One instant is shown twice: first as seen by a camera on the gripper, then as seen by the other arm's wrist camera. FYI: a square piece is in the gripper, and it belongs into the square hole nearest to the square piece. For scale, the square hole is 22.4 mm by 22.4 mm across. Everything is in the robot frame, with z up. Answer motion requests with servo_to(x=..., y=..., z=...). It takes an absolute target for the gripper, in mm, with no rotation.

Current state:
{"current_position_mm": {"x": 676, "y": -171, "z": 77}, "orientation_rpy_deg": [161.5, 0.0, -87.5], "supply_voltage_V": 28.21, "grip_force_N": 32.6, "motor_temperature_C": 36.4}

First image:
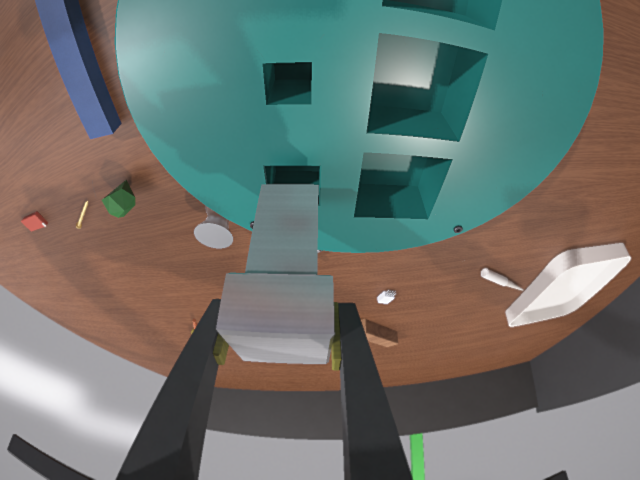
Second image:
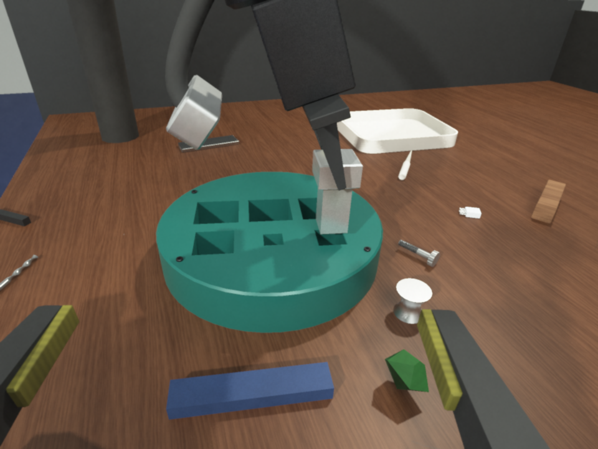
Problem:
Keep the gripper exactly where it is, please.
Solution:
servo_to(x=676, y=-171, z=77)
